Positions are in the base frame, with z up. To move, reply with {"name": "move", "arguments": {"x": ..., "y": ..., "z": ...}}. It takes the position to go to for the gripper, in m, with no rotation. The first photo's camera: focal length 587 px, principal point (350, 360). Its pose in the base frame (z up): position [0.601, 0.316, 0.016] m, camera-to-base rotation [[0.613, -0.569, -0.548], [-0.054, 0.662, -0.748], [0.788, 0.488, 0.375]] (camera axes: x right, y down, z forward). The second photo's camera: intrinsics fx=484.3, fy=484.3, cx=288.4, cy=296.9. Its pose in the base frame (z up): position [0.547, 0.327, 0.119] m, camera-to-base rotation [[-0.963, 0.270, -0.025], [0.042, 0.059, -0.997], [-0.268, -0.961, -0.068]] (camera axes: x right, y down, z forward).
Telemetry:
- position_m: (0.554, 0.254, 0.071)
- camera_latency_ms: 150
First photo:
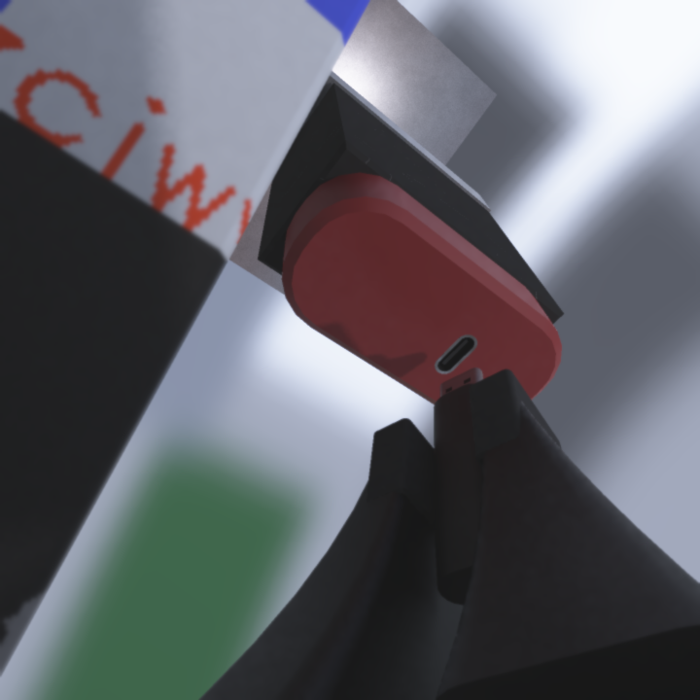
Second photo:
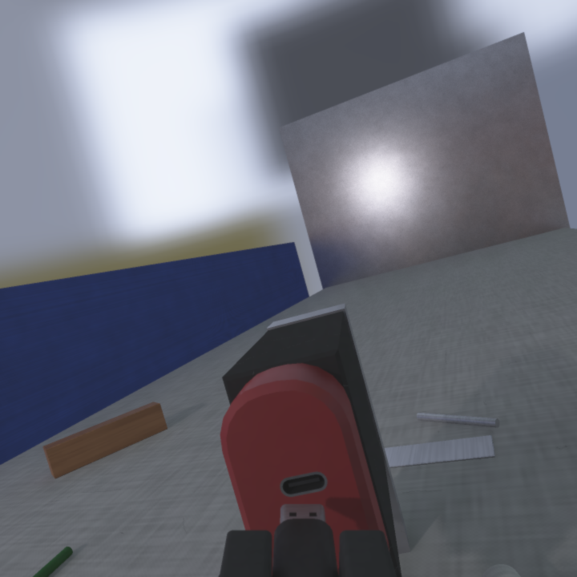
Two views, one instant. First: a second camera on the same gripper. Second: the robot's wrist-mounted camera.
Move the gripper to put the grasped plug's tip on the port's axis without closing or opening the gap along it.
{"name": "move", "arguments": {"x": 0.554, "y": 0.254, "z": 0.072}}
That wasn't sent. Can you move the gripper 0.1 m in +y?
{"name": "move", "arguments": {"x": 0.554, "y": 0.354, "z": 0.071}}
